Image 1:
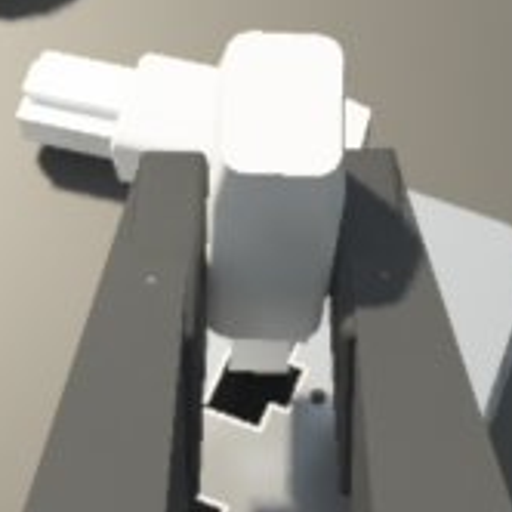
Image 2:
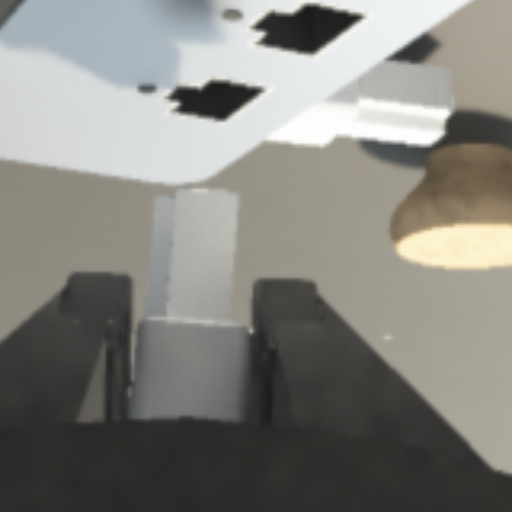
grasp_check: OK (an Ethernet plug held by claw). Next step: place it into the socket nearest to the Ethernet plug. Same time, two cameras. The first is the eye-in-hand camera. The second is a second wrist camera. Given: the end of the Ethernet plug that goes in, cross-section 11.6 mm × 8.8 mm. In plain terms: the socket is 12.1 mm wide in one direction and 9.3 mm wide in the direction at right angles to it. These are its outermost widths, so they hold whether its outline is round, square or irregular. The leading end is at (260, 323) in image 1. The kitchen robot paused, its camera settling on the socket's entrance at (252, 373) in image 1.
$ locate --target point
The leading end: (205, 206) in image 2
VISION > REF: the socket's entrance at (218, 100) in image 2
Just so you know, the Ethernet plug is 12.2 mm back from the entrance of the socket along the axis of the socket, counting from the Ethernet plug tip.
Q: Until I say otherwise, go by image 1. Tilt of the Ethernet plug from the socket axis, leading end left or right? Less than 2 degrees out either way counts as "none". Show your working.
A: Leading end at (260, 323)
30 mm back along its center line: (272, 202)
If it were straight, that would be at (253, 196)
The difference has a component of 18.3 px right
At about 10.07 px/mm, that's 18.3 / 10.07 = 1.8 mm
Its tail end leans asin(1.8 / 30) = 3° that way, so its leading end points left
=> Left

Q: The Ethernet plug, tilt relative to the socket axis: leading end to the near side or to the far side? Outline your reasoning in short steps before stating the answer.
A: If it were straight, the Ethernet plug would be seen about 24° from end-on
It's seen about 23° from end-on
Its tail end leans 24 - 23 = 1° to the near side, so its leading end points to the far side
=> Far side

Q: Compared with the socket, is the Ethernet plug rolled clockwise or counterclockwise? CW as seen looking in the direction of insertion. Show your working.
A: Across its leading end, its midline runs from (221, 322) to (298, 324)
Matched to the socket, that would run from (224, 309) to (295, 337)
So it's rolled about 21° counterclockwise
=> Counterclockwise
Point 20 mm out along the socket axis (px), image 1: (247, 301)
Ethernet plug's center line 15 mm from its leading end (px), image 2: (194, 338)
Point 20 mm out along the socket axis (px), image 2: (215, 273)
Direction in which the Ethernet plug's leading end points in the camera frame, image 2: [0.06, -0.95, 0.32]
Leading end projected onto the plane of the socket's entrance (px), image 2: (207, 102)
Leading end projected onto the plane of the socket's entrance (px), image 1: (262, 365)

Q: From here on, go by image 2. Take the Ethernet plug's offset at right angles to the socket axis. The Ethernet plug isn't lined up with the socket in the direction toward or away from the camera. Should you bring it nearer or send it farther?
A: Nearer

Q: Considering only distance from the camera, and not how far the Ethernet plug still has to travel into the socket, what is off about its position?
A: It is too far from the camera
